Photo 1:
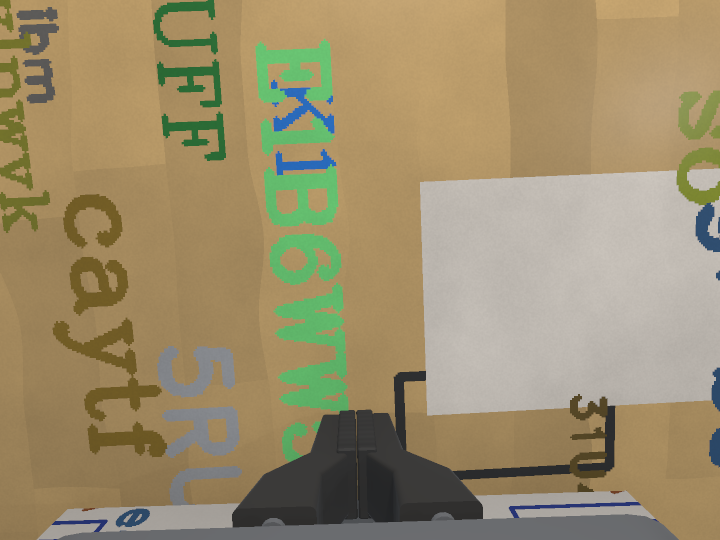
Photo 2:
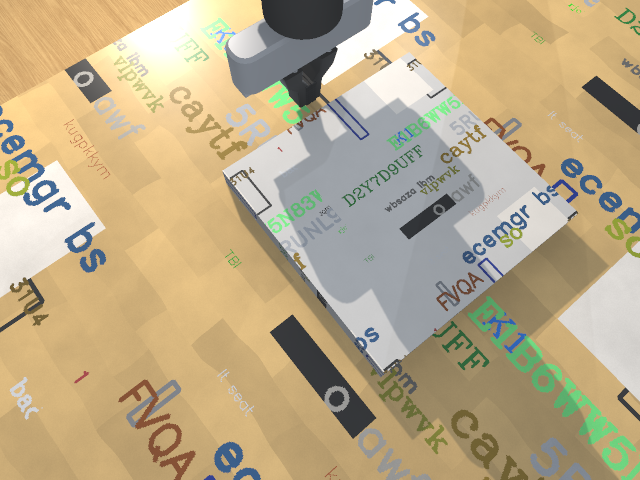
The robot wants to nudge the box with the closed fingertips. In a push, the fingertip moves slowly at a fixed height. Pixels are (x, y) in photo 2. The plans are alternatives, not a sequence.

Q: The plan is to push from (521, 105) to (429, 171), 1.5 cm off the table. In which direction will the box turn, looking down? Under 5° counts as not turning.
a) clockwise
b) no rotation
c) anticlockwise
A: b

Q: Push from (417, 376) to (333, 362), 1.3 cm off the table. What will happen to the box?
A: It slides, and turns clockwise by about 15° (seen from above).

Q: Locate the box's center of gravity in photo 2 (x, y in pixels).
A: (396, 197)
